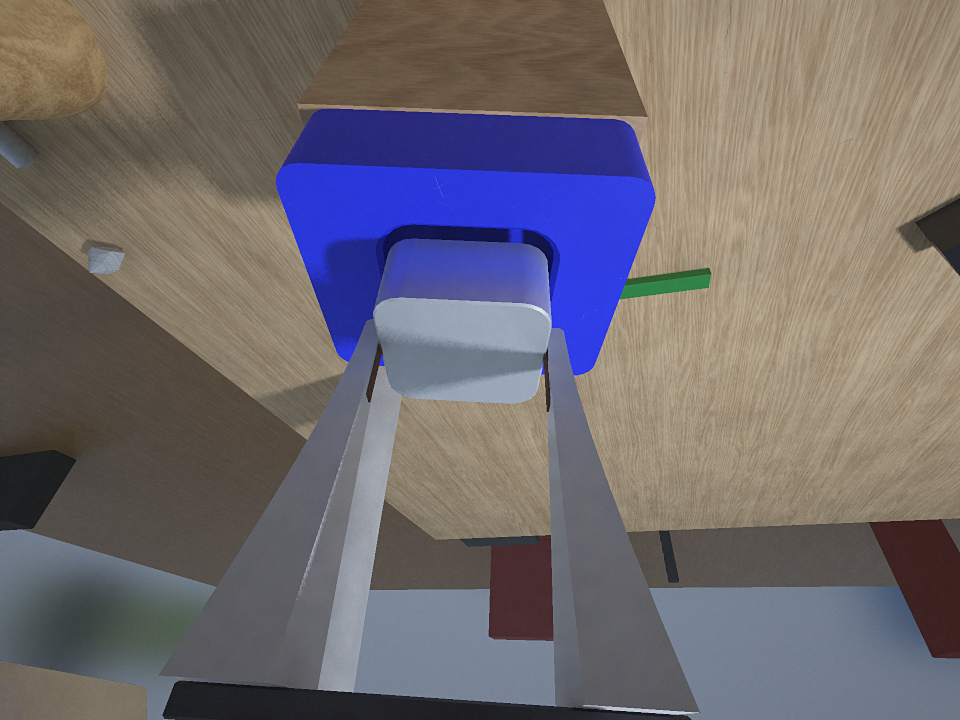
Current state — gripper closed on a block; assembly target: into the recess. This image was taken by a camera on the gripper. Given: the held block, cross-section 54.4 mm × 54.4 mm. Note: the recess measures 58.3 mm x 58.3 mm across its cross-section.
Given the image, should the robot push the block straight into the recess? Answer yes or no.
Yes. It's lined up and straight, so push it straight in.

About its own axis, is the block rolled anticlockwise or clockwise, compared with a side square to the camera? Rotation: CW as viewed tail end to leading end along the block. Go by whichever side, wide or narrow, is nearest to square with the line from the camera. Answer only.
anticlockwise

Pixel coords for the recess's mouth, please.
(467, 295)

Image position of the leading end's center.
(467, 298)

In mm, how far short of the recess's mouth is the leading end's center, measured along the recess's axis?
0 mm

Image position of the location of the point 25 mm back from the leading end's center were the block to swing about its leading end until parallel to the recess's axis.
(462, 351)

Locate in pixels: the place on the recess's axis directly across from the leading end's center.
(467, 296)

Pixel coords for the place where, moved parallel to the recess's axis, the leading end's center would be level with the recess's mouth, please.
(467, 298)

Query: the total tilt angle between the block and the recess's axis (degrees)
0 deg
